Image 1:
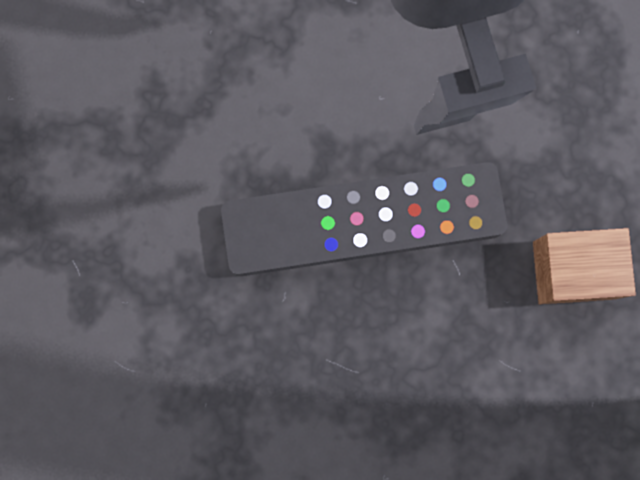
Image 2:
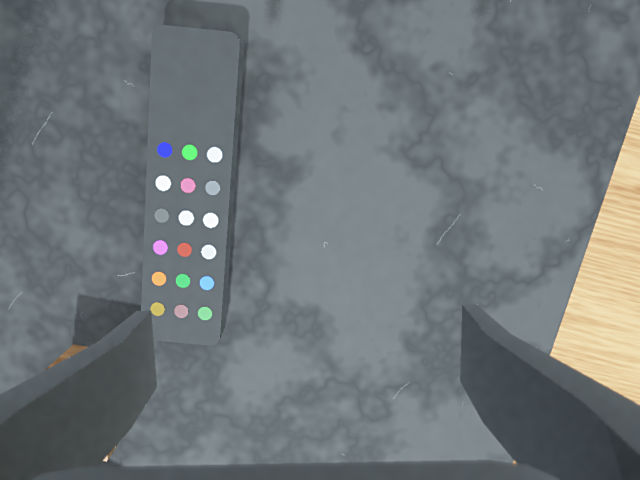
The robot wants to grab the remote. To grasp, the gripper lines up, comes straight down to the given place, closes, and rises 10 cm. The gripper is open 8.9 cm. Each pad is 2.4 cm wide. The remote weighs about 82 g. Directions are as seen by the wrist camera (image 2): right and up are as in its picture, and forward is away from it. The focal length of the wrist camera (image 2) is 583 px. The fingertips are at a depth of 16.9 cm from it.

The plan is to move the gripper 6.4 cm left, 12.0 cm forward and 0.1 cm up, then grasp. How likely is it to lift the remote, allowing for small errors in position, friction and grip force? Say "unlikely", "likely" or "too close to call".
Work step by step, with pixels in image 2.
Open fingertips: (93, 300) and (272, 297)
Their height above the table: 2.1 cm
Way in: clear.
Between the pads: nothing. They close 0.4 cm short of it.
Answer: unlikely

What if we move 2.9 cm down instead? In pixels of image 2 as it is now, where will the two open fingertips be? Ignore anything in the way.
(154, 449) and (461, 444)

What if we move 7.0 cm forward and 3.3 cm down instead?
(202, 397) and (419, 393)

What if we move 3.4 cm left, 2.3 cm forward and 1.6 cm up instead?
(71, 287) and (340, 282)

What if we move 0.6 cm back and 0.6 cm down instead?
(148, 374) and (466, 368)
